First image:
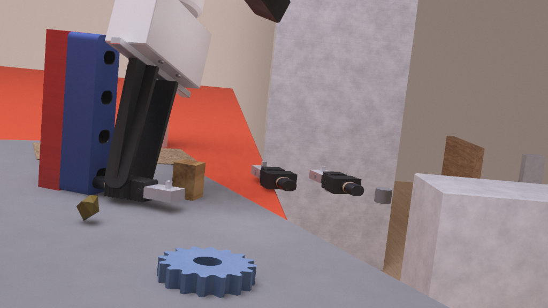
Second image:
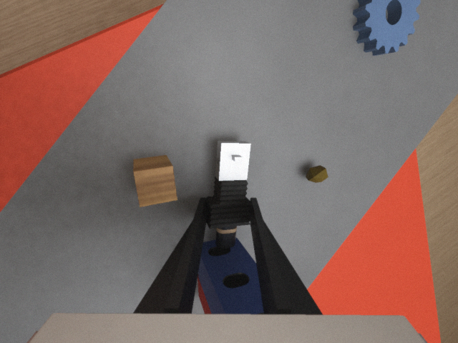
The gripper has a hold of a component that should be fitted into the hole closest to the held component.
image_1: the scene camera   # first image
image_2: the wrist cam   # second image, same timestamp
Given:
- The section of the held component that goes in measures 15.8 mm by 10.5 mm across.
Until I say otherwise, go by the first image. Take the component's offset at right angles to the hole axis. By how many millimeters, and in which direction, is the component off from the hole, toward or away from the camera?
5.2 mm toward the camera
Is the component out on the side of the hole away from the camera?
No
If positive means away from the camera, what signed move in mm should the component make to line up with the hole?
+5.2 mm
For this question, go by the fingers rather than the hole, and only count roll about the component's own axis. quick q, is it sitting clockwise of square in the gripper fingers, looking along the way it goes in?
no
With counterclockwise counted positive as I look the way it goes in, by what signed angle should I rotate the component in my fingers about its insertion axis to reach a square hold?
-19°
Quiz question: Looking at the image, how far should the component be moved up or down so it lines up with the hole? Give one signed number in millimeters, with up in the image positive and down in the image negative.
+6.4 mm
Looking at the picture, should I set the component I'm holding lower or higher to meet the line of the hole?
higher
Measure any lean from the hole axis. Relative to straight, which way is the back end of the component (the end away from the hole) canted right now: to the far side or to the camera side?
Camera side
